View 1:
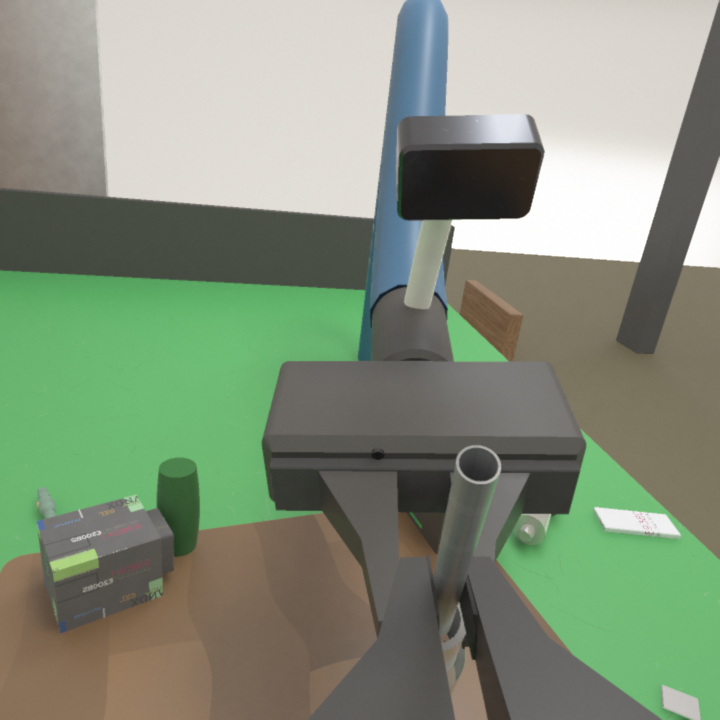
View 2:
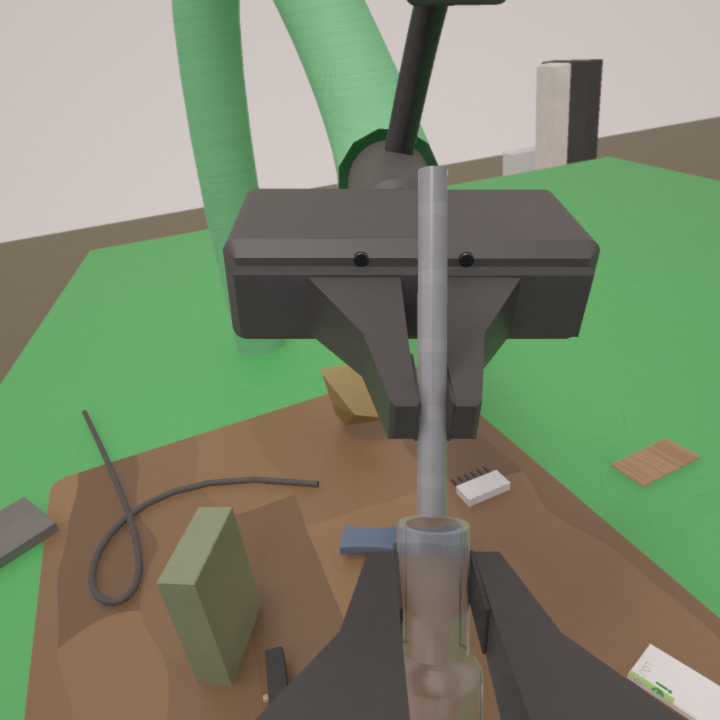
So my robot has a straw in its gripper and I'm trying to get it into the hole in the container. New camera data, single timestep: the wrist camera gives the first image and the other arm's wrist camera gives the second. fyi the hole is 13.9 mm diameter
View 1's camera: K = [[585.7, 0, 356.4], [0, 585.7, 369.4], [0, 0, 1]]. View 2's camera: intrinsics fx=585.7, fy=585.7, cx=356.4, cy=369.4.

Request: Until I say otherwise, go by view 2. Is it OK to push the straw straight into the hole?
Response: Yes. It's lined up and straight, so guide it straight in.
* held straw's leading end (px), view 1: (437, 622)
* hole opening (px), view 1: (436, 617)
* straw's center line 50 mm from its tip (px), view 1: (456, 551)
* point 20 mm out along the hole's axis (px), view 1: (442, 593)
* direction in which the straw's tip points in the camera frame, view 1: [0.03, 0.64, 0.77]
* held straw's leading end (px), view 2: (431, 513)
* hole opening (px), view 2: (433, 524)
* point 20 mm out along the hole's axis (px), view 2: (433, 444)
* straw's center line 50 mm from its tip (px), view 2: (432, 316)
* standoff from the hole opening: 0.0021 m
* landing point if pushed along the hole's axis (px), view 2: (431, 521)
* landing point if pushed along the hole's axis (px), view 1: (437, 624)
